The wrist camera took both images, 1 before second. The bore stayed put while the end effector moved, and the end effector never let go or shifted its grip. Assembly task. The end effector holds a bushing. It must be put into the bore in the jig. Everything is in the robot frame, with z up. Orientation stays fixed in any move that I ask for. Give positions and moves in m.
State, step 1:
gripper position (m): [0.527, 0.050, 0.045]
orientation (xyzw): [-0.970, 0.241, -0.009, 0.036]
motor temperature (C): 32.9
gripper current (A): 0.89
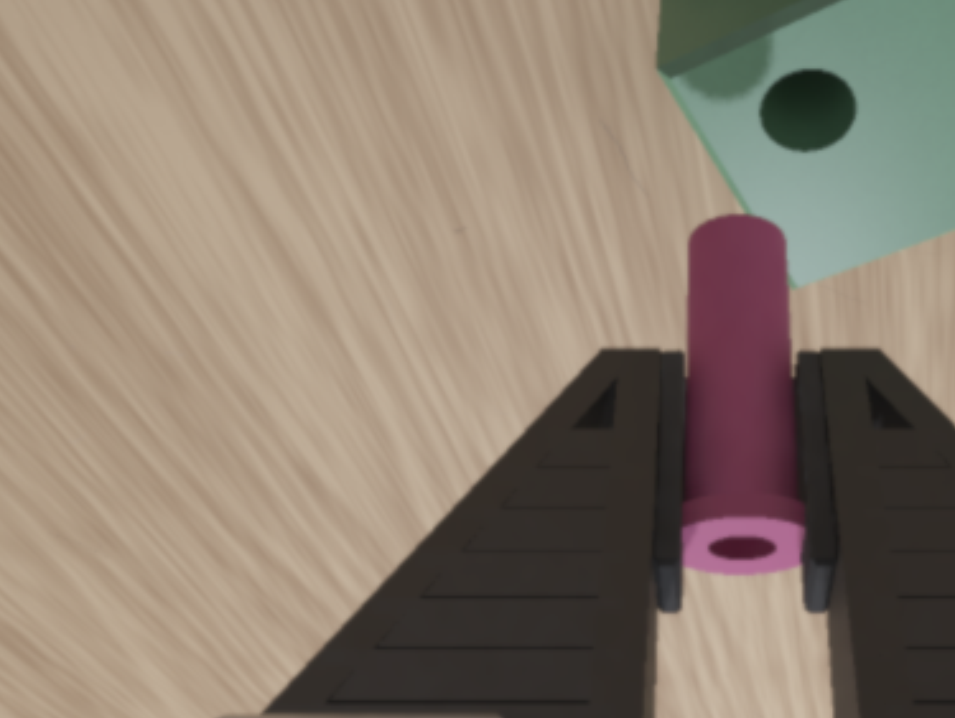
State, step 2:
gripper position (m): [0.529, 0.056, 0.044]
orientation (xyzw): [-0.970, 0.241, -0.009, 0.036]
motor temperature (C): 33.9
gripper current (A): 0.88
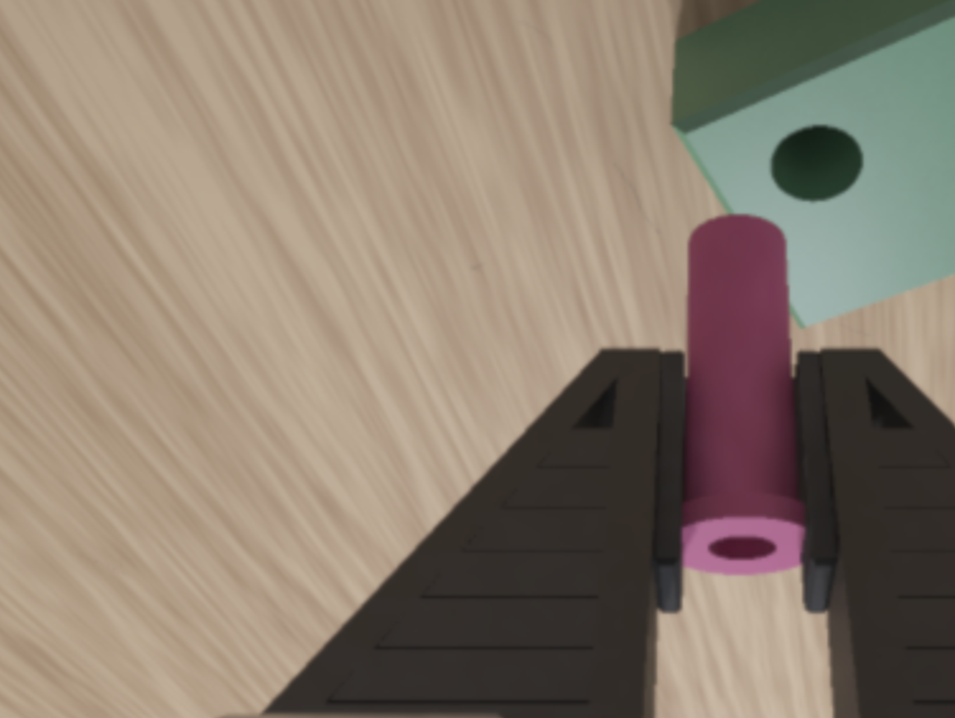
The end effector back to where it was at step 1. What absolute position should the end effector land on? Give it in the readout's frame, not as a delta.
[0.527, 0.050, 0.045]

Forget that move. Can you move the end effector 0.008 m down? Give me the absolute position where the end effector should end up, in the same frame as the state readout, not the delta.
[0.529, 0.056, 0.036]
